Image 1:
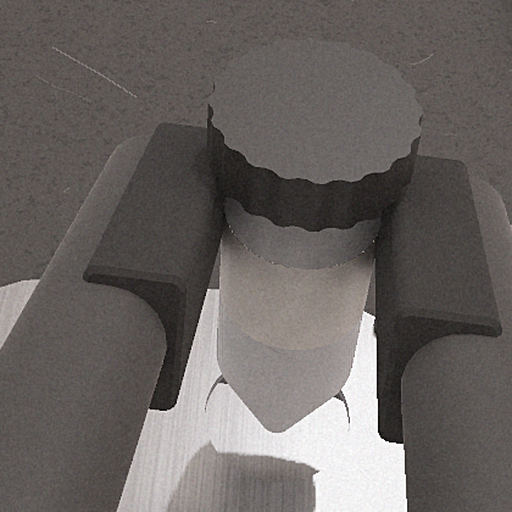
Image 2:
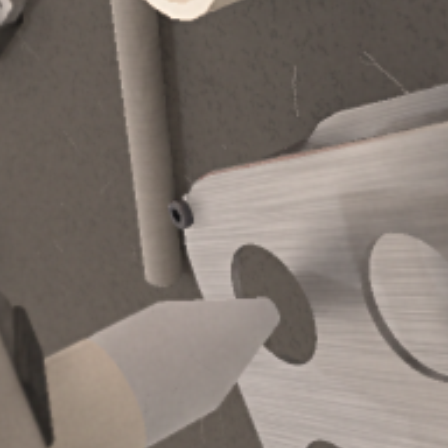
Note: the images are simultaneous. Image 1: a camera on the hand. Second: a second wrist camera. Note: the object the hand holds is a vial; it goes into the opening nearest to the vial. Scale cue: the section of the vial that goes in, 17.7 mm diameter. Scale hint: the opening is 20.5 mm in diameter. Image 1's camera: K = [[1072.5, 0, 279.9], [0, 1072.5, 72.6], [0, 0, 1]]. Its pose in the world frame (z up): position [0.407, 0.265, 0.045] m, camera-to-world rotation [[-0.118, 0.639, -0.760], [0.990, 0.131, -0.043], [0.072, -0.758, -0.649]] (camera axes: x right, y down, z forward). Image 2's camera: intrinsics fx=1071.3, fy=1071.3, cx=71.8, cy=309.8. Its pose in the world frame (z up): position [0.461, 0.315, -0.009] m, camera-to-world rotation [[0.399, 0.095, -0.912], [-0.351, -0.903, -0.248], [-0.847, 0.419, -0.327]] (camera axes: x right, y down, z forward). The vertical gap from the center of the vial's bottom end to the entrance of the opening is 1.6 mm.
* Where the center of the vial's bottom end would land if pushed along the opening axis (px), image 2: [278, 306]
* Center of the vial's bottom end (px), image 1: [276, 418]
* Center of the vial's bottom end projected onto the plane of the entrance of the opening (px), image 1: [275, 425]
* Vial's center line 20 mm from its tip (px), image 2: [161, 368]
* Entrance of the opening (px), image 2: [271, 305]
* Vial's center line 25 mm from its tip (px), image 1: [290, 307]
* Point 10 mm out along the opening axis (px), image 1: [282, 373]
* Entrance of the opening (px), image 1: [277, 414]
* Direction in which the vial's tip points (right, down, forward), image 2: [0.85, -0.42, 0.33]
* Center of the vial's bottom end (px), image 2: [270, 311]

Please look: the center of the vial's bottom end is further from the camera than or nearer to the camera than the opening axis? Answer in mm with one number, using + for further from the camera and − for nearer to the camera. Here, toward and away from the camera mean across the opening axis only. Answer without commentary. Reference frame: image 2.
-1.6

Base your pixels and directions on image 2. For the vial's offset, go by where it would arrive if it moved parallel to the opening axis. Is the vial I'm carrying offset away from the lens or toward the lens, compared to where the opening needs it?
It's offset toward the lens.
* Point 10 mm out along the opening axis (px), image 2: [219, 332]
